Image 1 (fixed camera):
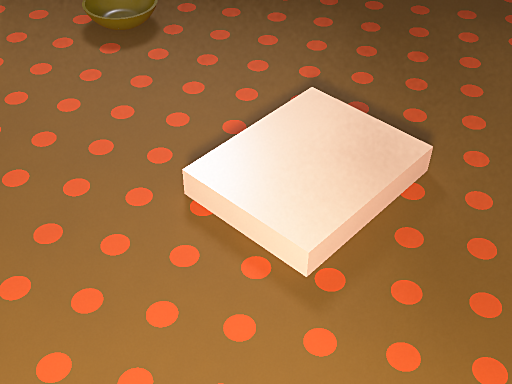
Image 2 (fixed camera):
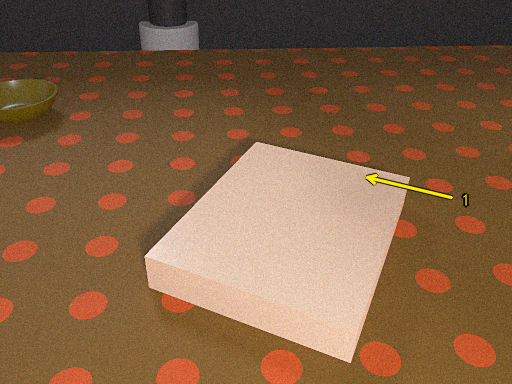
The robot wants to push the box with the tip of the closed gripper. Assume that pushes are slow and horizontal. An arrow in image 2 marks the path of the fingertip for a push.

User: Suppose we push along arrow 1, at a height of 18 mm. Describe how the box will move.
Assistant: It slides, and turns counterclockwise by about 15° (seen from above).
